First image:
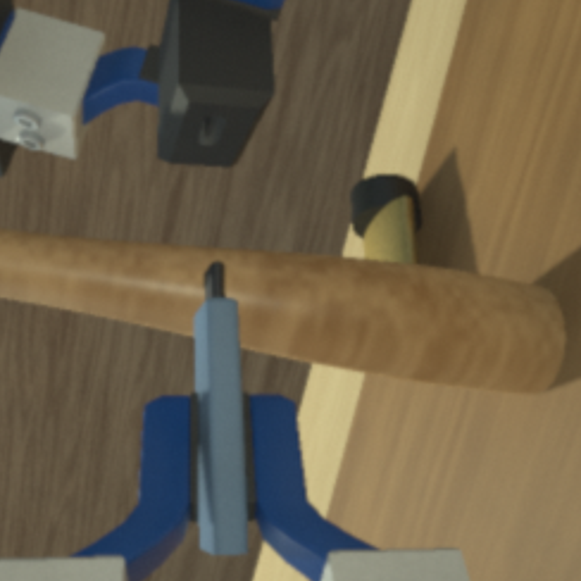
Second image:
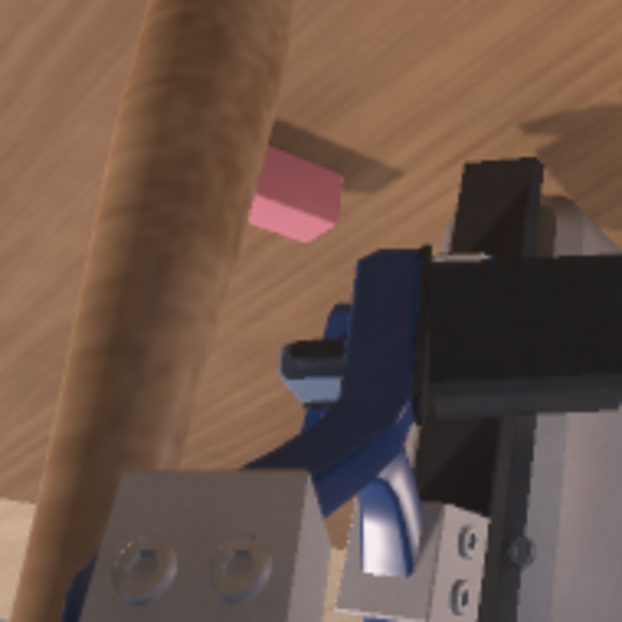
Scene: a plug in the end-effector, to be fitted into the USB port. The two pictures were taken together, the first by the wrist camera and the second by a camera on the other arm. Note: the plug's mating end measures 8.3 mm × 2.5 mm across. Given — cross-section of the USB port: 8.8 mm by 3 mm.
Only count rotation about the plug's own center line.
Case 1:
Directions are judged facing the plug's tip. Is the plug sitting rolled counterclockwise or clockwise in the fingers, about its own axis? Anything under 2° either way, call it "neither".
counterclockwise

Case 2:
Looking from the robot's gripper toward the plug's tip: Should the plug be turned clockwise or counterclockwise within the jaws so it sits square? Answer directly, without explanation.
counterclockwise

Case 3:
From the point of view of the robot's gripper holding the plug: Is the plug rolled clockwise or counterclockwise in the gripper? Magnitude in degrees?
clockwise, 10°

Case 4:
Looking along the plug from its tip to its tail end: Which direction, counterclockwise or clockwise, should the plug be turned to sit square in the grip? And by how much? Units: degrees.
clockwise, 10°
